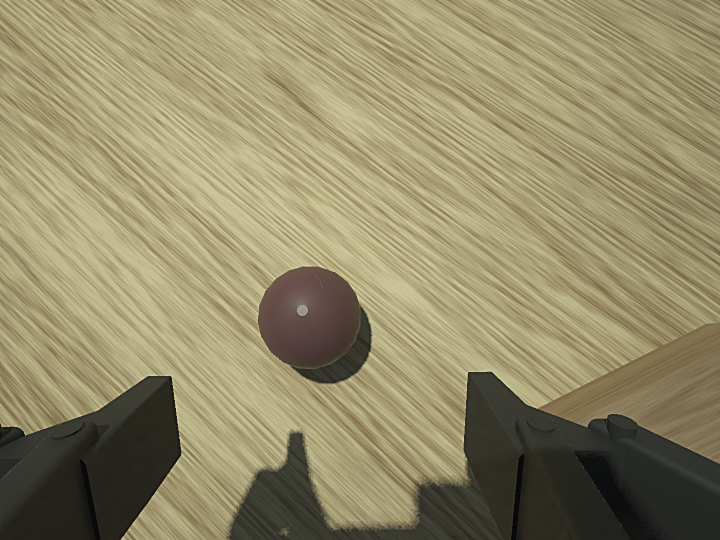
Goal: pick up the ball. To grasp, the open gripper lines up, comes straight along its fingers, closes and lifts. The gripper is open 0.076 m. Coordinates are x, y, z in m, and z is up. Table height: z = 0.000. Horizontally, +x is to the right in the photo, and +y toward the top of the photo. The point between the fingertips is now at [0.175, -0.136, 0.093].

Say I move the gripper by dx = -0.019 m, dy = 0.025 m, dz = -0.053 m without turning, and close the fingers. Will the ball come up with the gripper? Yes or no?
No
